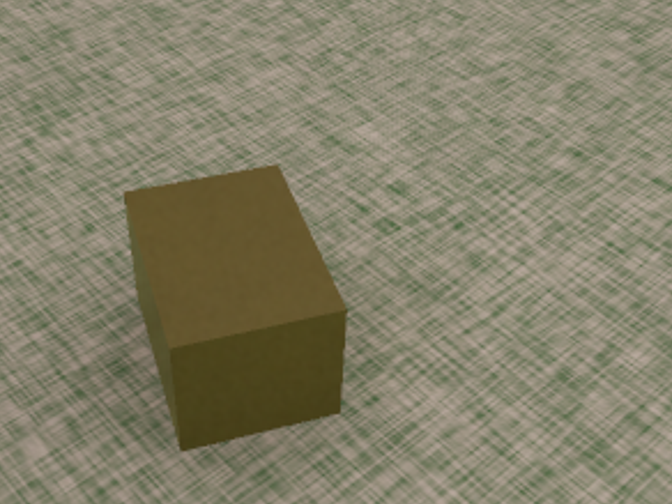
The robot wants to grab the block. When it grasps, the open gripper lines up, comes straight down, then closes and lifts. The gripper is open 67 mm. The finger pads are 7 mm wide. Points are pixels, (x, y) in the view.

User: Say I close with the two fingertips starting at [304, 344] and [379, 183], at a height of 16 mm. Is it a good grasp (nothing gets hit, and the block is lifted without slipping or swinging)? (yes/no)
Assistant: no
